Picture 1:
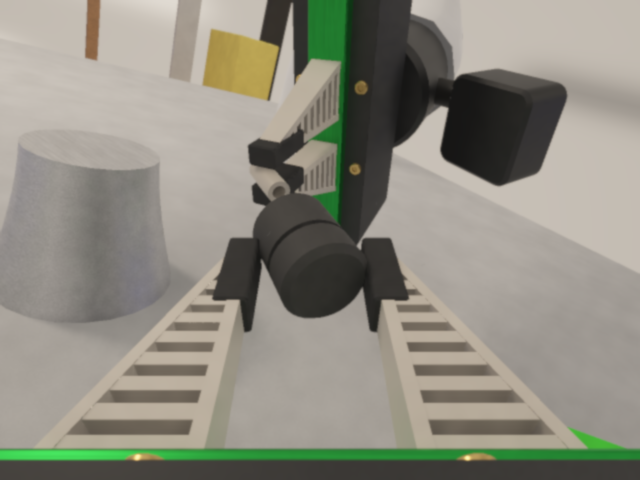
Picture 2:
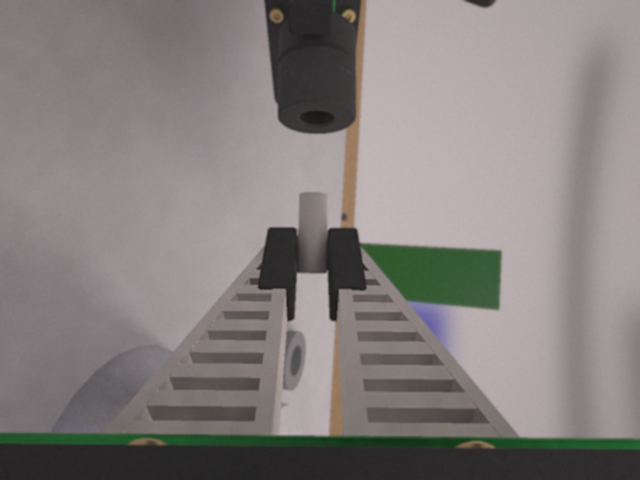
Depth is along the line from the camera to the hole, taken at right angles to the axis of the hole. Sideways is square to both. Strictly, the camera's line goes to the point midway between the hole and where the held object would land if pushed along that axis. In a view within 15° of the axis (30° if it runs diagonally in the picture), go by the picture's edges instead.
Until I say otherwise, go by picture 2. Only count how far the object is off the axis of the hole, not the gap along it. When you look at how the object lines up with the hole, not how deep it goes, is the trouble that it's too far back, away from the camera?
No
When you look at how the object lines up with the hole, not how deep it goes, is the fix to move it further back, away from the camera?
Yes
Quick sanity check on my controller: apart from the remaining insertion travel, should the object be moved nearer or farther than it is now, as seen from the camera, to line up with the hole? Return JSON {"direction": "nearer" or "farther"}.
{"direction": "farther"}
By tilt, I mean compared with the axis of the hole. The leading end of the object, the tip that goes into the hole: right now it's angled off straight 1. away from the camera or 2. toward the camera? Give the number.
2
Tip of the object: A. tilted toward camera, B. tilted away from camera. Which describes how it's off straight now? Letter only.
A
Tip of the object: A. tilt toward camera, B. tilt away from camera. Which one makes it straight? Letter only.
B
